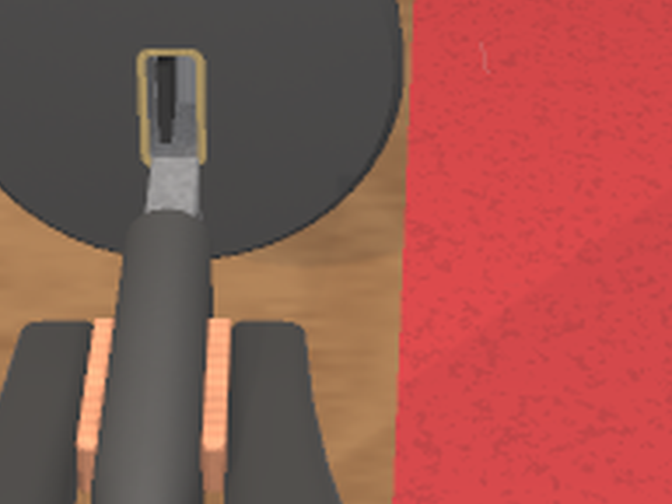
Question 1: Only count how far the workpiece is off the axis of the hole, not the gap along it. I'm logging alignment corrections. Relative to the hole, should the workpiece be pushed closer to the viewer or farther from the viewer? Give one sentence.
It should be pushed closer to the viewer.

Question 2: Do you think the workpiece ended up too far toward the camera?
No

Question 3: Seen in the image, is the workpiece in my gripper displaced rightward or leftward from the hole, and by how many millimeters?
Rightward, 1.5 mm

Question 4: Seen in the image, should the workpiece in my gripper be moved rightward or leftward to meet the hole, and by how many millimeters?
Leftward, 1.5 mm
